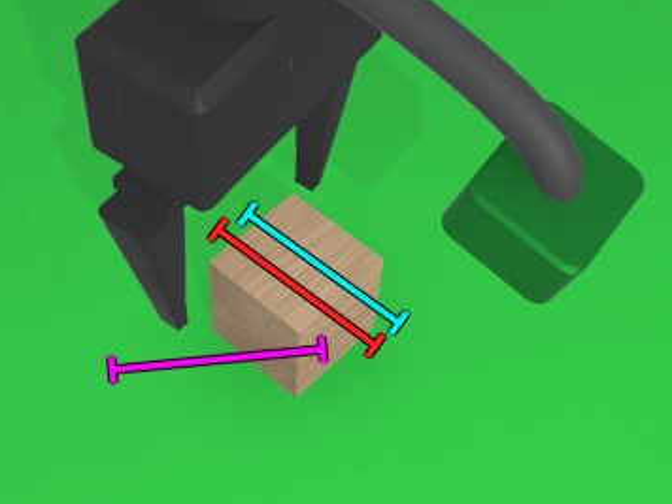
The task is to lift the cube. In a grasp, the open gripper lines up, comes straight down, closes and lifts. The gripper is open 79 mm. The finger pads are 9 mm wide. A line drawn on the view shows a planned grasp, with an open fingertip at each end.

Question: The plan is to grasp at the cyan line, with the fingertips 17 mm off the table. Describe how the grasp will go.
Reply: It's held firmly, and lifts cleanly.
